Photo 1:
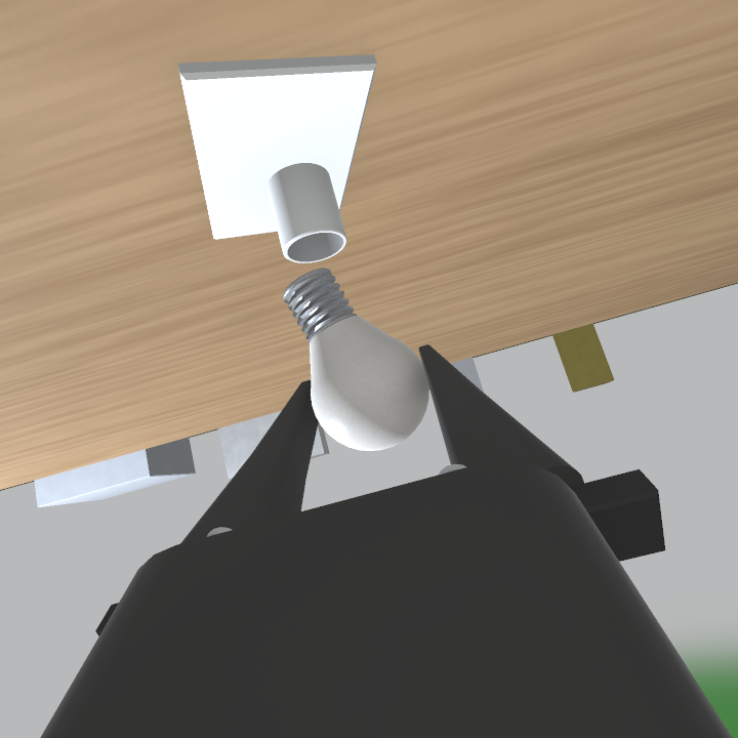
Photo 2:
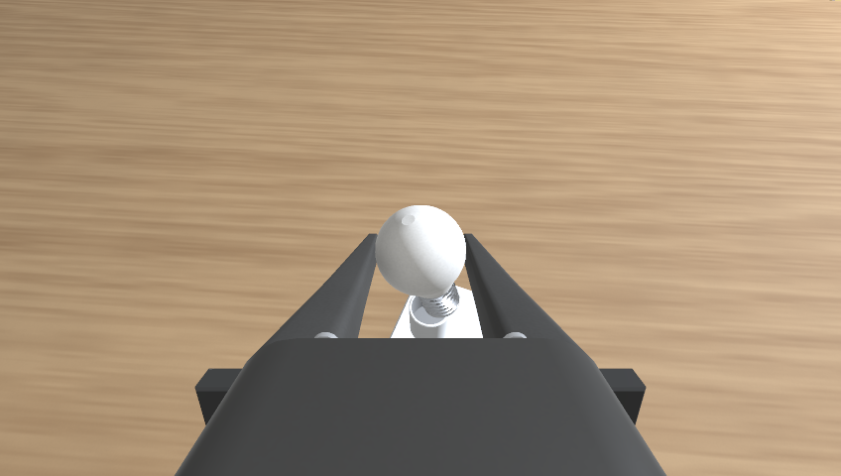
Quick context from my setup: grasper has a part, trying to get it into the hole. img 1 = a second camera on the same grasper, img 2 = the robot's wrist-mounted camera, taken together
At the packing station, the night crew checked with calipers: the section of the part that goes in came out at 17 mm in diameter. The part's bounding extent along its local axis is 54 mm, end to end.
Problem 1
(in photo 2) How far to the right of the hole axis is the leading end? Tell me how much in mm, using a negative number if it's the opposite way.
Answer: 5
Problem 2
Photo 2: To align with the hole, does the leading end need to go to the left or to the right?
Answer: Left
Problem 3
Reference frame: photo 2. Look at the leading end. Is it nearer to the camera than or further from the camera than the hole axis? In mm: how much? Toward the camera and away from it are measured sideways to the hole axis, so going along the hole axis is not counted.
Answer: 3 mm nearer
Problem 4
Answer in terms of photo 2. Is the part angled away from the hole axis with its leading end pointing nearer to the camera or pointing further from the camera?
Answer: Nearer
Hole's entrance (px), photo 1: (315, 247)
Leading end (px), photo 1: (306, 283)
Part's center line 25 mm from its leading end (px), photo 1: (348, 354)
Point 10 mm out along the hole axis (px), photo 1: (323, 277)
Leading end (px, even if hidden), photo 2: (441, 302)
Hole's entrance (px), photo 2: (430, 306)
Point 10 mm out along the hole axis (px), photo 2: (430, 297)
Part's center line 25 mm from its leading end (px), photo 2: (428, 269)
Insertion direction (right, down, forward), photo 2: [0.00, 0.58, 0.81]
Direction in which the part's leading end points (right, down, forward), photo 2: [0.25, 0.64, 0.72]
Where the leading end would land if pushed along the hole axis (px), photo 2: (440, 312)
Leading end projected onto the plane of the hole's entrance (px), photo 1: (297, 248)
